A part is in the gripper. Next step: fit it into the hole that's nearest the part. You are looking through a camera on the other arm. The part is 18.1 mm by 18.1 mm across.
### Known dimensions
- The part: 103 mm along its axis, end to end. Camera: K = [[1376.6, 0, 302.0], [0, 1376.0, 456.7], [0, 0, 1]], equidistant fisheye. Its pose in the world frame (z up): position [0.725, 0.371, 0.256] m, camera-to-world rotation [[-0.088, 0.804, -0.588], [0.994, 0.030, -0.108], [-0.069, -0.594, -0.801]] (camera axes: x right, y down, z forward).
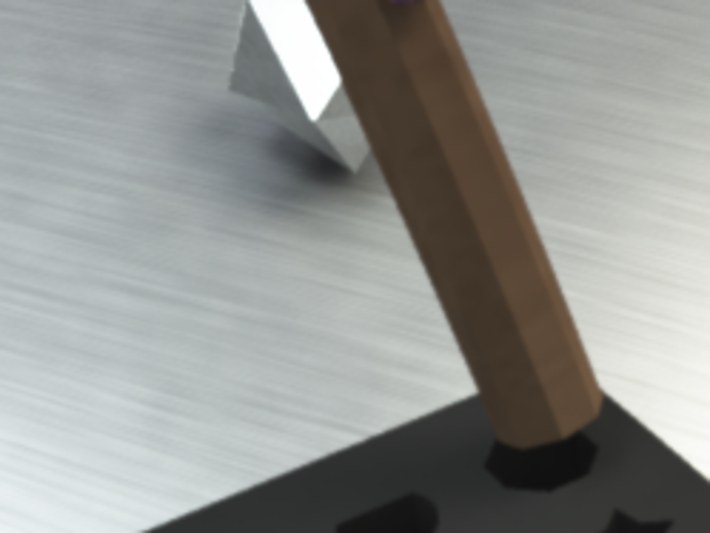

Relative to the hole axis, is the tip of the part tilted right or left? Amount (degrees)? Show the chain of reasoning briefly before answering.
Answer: Tip at (551, 418)
50 mm back along its center line: (439, 152)
If it were straight, that would be at (516, 152)
The difference has a component of 77.3 px left
At about 6.4 px/mm, that's 77.3 / 6.4 = 12.1 mm
Its rear end leans asin(12.1 / 50) = 14° that way, so its tip points right
Answer: right, 14 degrees
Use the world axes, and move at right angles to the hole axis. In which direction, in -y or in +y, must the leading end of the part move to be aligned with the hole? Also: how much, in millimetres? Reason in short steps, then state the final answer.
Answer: Move right ≈ -2.5 mm, along [-0.08, 0.99, 0.15]
Move away from the camera ≈ 0.1 mm, along [-0.96, -0.03, -0.29]
y: -2.5 × 0.99 + 0.1 × -0.03 = -2.5 mm
Answer: -y, 2.5 mm
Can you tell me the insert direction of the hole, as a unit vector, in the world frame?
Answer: [0.28, 0.16, -0.95]
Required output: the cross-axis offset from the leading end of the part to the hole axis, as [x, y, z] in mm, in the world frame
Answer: [0.1, -2.5, -0.4]
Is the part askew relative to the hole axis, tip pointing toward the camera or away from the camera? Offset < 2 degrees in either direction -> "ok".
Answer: toward
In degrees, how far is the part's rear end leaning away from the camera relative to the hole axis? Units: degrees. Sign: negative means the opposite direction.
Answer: 11
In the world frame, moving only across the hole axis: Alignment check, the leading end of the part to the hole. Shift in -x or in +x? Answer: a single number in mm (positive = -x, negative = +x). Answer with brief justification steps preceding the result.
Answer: Move right ≈ -2.5 mm, along [-0.08, 0.99, 0.15]
Move away from the camera ≈ 0.1 mm, along [-0.96, -0.03, -0.29]
x: -2.5 × -0.08 + 0.1 × -0.96 = 0.1 mm
Answer: -0.1
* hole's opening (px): (541, 456)
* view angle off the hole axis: 53 degrees
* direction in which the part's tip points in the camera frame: [0.41, 0.84, 0.36]
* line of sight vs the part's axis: 66 degrees
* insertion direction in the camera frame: [0.20, 0.79, 0.57]
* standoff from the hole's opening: 8.0 mm
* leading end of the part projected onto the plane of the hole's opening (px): (555, 455)
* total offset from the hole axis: 2.5 mm
